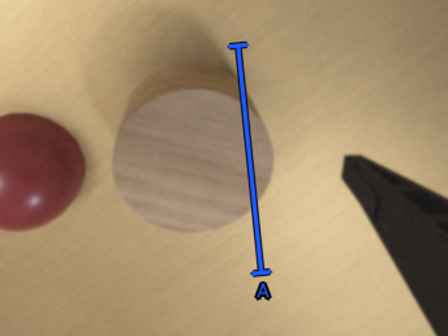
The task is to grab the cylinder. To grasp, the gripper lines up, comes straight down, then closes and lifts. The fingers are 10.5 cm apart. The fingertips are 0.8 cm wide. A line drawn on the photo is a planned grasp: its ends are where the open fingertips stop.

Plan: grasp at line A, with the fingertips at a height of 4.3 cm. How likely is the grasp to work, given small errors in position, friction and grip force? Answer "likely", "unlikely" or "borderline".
unlikely
